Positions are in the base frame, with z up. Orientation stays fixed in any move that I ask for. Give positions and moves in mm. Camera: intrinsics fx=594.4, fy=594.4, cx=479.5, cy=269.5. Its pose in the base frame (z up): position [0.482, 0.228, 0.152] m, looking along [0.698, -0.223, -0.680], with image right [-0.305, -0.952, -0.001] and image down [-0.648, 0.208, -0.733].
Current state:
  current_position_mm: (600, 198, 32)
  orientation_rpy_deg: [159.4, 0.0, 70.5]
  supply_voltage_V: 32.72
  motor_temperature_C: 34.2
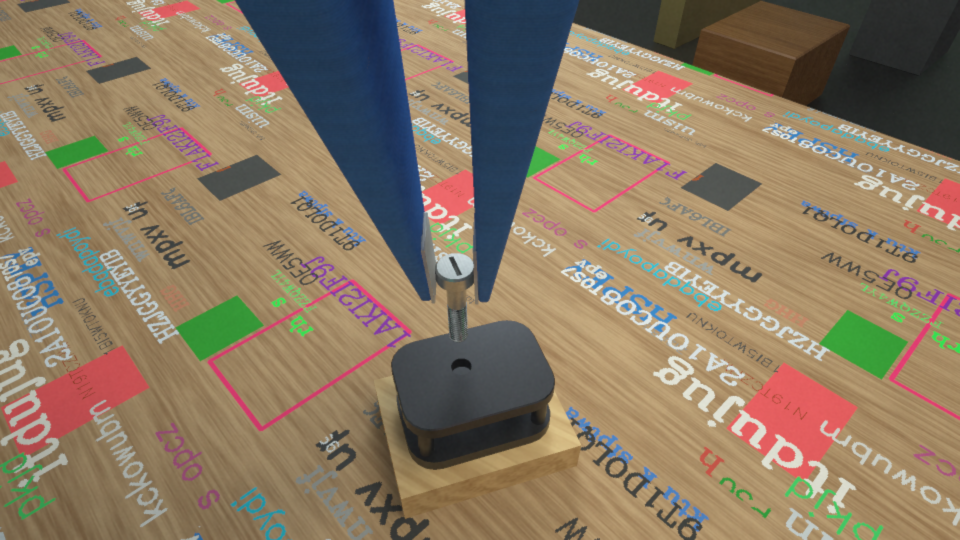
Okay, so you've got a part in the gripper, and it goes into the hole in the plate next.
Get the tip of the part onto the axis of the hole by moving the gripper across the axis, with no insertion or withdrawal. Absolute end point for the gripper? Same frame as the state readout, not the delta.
(596, 198, 32)

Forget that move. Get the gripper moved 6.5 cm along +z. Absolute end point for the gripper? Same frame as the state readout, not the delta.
(600, 198, 97)
